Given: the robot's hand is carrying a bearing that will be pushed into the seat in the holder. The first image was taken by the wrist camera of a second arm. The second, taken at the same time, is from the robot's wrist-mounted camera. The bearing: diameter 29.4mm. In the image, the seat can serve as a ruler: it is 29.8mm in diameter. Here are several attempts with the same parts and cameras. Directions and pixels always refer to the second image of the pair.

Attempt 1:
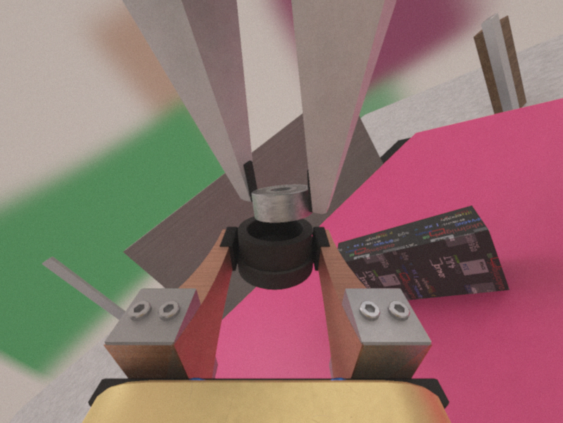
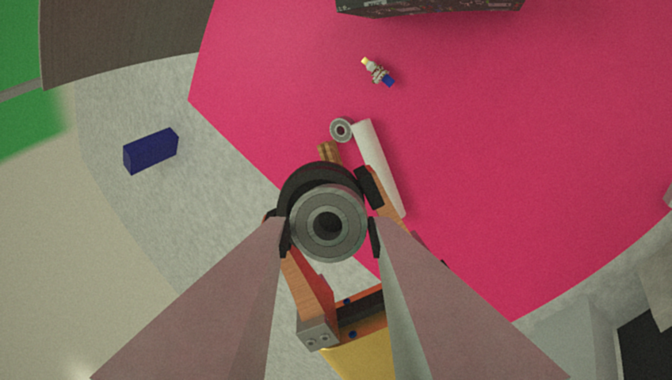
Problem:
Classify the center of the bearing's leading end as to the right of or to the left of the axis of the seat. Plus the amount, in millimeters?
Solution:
4.9 mm right
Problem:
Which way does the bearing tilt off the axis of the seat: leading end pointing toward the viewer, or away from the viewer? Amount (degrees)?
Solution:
4° away

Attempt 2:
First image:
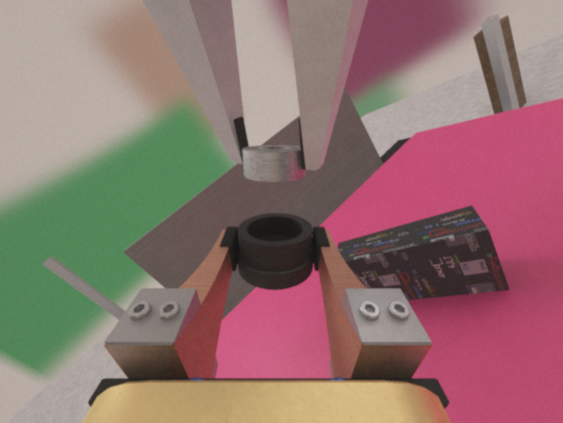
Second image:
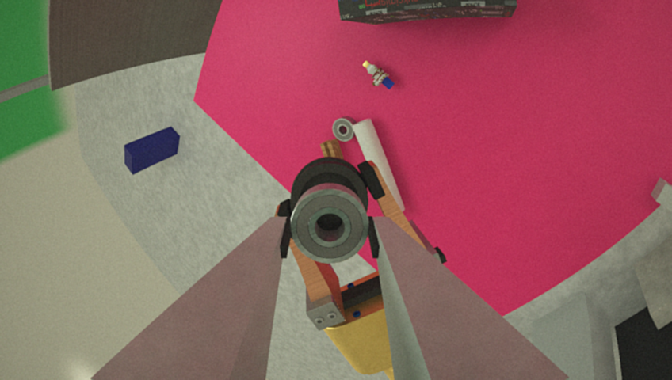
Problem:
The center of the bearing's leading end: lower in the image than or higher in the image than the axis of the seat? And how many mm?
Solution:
0.1 mm lower
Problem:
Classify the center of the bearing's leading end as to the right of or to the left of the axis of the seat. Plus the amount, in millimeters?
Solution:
0.1 mm right
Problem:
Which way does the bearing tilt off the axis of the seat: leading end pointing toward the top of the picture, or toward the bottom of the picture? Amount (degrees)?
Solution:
0°

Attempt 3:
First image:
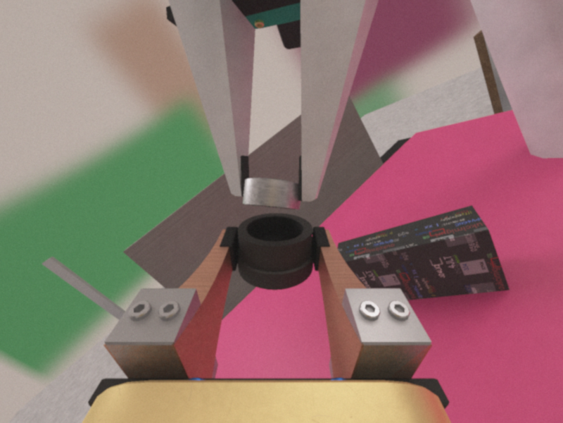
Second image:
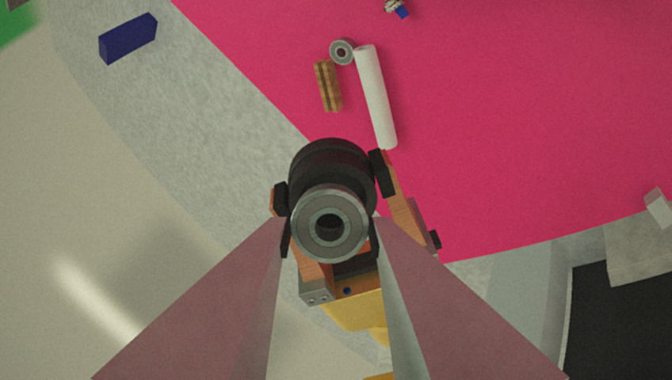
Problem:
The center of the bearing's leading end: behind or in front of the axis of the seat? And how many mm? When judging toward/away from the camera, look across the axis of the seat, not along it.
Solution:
0.3 mm in front
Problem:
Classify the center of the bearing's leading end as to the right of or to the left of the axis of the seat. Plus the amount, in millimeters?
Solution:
2.1 mm left
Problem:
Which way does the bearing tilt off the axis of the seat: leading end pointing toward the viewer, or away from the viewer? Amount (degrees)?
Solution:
23° away

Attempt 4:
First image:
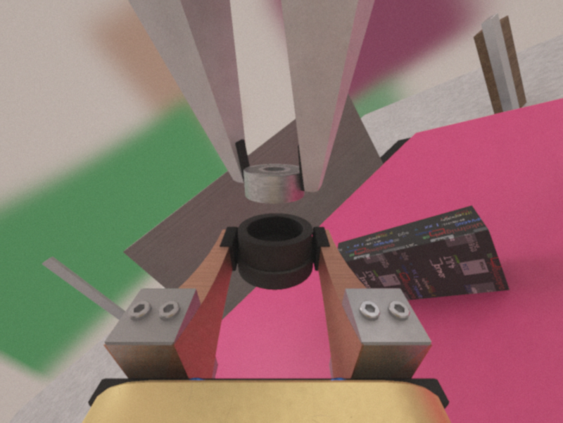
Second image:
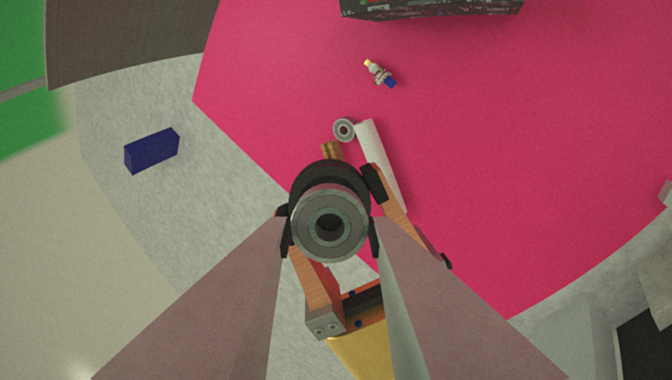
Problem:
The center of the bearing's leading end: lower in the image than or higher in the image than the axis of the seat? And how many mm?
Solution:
0.0 mm
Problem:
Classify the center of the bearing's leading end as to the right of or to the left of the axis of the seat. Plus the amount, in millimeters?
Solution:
0.0 mm
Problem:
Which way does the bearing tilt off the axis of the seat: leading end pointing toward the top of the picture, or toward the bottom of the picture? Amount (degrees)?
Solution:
0°

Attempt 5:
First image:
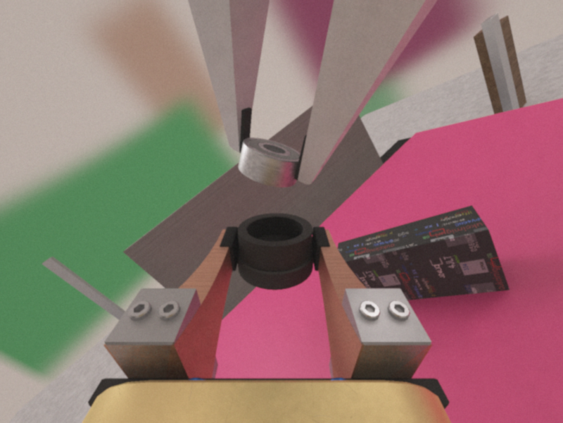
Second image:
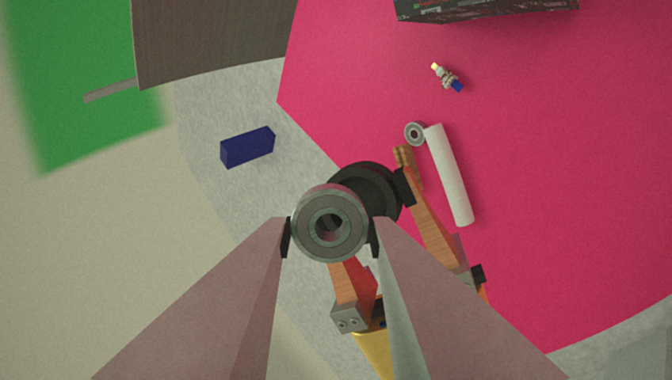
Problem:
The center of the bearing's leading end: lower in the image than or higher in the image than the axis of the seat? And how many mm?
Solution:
1.3 mm higher
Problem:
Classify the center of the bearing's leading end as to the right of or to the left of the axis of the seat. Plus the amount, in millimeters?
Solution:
4.5 mm left
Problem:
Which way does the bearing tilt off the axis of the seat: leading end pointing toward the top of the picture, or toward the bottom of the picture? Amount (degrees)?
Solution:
0°
